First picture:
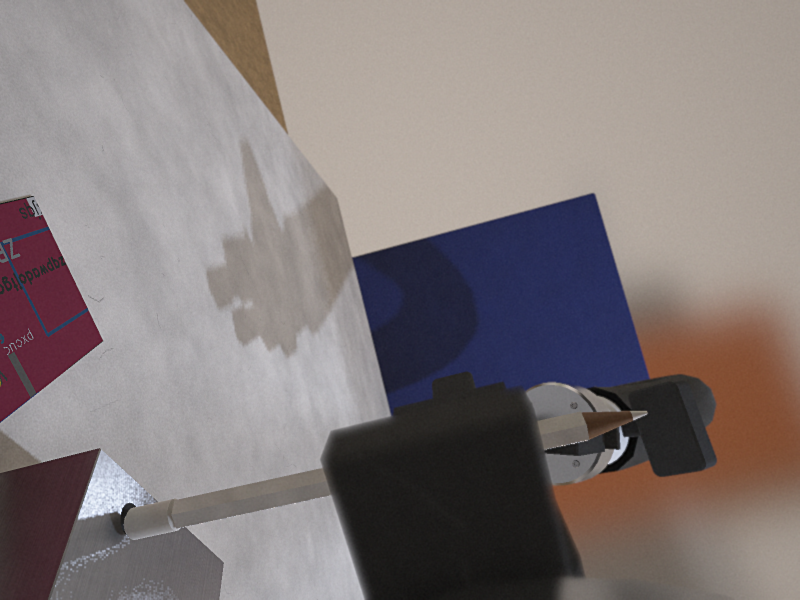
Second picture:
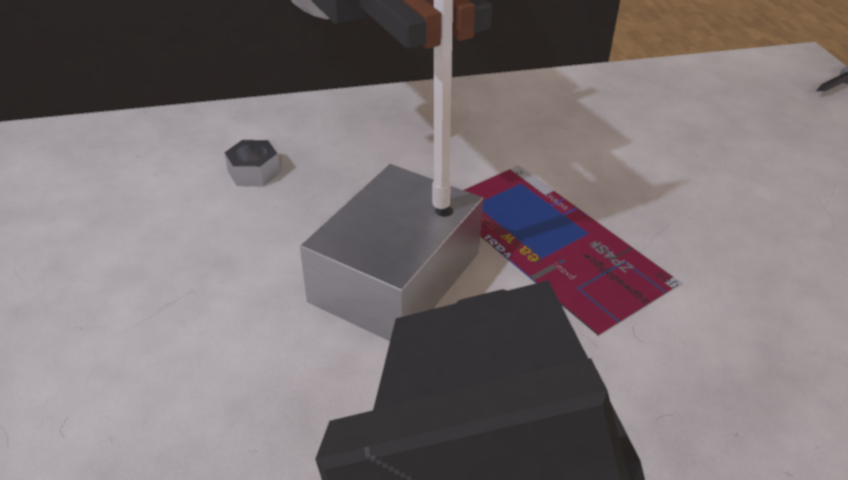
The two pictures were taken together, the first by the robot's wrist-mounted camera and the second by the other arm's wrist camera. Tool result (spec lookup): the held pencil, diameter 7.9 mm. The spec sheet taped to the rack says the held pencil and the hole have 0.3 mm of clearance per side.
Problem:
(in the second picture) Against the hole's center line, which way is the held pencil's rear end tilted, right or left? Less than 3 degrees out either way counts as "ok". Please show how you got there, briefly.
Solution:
Leading end at (441, 204)
50 mm back along its center line: (442, 111)
If it were straight, that would be at (444, 110)
The difference has a component of 2.4 px left
At about 2.41 px/mm, that's 2.4 / 2.41 = 1.0 mm
Its rear end leans asin(1.0 / 50) = 1° that way, so its leading end points right
Answer: ok
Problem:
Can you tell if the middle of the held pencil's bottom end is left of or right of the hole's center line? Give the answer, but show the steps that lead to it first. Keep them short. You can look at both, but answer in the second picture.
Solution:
Leading end at (441, 204), hole at (444, 211)
Gap along the axis ≈ 1.6 mm
Pushed straight in, it lands at (441, 207)
Its miss has a component of 3.3 px left
Scale that way ≈ 2.18 px/mm
Offset = 3.3 / 2.18 = 1.5 mm
Answer: left
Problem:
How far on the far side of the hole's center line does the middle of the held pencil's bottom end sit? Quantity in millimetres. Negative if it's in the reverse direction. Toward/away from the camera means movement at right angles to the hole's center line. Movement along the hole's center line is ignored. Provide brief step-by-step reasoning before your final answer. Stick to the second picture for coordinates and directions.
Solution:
The second picture: leading end at (441, 204), hole at (444, 211)
The first picture: leading end at (130, 524), hole at (130, 519)
Let g be the gap along the axis, d the offset away from the second picture's camera, and s the offset to the right in the second picture
s ≈ -1.5 mm
In the second picture it looks 2.8 mm out along the axis: 0.78 g + 0.63 d = 2.8
In the first picture it looks 0.0 mm out along the axis: 0.84 g - 0.54 d + 0.05 s = 0.0
Solving: g = 1.6 mm, d = 2.4 mm
Answer: 2.4
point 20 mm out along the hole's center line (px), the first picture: (201, 502)
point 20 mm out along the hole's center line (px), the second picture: (445, 175)
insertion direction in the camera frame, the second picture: [-0.01, 0.75, 0.66]
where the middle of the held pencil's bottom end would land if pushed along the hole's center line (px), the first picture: (124, 525)
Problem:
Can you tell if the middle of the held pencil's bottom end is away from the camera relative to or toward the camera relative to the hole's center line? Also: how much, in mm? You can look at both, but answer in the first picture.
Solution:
2.6 mm toward
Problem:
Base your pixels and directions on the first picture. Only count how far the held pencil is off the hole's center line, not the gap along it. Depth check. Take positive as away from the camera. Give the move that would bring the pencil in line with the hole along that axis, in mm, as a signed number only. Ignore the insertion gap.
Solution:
+2.6
